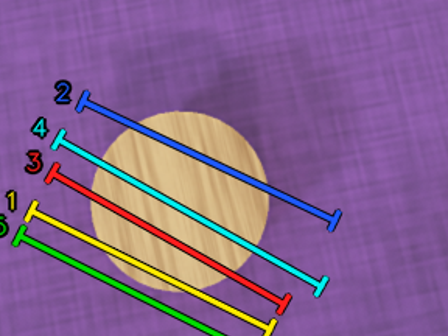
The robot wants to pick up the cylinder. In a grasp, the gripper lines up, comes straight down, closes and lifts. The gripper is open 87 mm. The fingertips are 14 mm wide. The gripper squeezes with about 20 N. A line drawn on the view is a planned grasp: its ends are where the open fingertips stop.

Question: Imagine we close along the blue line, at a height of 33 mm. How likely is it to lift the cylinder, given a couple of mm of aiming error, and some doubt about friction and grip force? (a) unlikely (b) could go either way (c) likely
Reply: c
